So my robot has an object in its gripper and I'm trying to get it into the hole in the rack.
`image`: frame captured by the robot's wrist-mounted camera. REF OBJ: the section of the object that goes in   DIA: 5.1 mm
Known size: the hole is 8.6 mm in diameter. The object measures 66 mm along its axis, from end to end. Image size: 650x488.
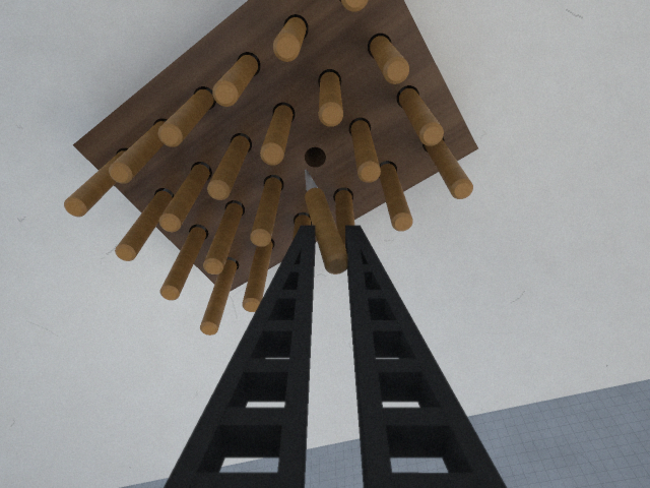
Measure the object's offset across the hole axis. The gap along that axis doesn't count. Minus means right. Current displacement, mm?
3.3 mm
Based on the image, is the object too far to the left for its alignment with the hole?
Yes
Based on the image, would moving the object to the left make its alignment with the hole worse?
Yes
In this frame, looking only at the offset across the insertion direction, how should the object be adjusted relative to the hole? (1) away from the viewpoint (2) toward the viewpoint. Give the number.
2
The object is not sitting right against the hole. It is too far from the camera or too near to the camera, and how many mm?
Too far from the camera, by 4.0 mm.
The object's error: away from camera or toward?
Away from the camera.
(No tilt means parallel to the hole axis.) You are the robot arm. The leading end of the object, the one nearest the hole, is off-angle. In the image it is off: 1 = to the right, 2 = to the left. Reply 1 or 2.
2
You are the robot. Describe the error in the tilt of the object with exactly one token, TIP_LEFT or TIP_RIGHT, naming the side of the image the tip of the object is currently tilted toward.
TIP_LEFT
